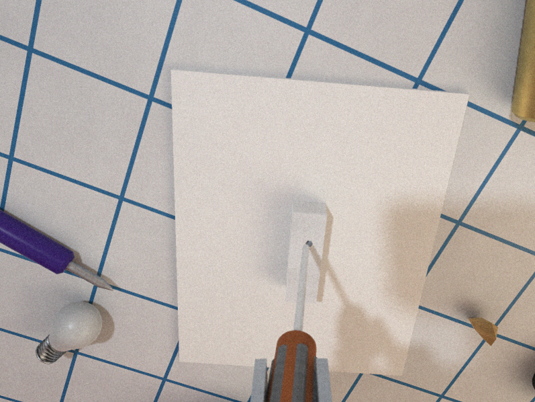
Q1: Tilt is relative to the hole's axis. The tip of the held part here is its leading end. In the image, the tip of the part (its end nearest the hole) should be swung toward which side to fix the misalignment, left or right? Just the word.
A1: left
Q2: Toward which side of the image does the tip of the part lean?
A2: Right
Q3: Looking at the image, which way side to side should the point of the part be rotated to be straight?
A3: Left
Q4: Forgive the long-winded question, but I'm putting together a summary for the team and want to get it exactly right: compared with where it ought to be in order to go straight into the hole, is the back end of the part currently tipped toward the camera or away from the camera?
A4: Toward
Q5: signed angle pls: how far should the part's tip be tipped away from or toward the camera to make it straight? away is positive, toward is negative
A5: -6°
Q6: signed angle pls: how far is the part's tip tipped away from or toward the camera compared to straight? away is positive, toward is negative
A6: +6°
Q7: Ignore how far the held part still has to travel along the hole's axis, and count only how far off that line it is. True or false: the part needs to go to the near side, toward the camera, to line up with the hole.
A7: False
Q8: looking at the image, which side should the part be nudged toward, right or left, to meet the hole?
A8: right
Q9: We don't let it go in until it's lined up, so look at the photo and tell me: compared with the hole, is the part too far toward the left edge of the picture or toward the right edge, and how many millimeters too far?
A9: Toward the left edge, 1.6 mm
